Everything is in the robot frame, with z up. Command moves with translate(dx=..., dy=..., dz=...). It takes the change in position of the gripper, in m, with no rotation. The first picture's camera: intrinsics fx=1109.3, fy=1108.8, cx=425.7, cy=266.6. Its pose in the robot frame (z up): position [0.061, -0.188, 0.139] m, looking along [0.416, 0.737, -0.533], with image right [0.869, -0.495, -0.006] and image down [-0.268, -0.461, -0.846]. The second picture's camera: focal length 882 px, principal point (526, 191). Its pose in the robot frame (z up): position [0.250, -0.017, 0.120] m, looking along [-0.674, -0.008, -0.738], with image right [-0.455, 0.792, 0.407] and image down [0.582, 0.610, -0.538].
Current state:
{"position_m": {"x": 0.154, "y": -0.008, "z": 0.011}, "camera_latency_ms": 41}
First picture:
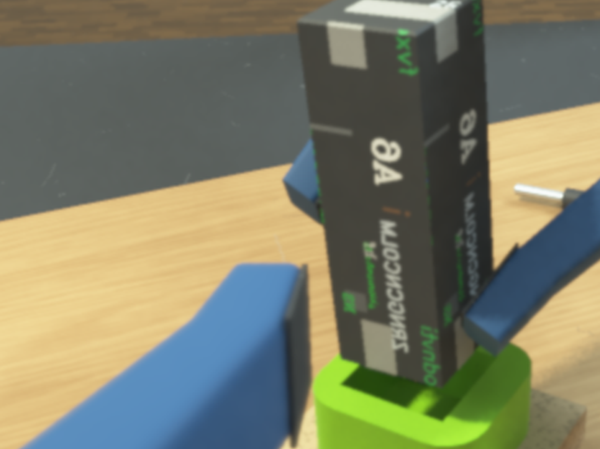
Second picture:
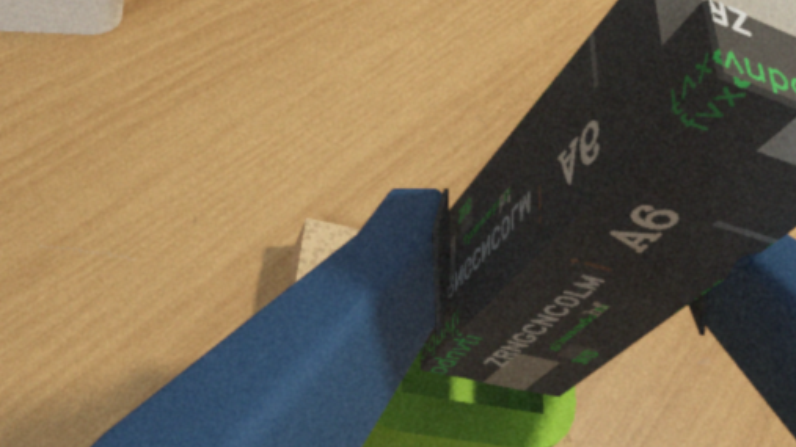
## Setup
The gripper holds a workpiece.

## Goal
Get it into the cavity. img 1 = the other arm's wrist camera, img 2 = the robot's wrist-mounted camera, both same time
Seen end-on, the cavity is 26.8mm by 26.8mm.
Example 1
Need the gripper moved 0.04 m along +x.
translate(dx=0.040, dy=0.000, dz=0.000)
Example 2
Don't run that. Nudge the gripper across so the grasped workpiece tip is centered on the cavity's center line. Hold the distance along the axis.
translate(dx=0.000, dy=0.000, dz=0.000)
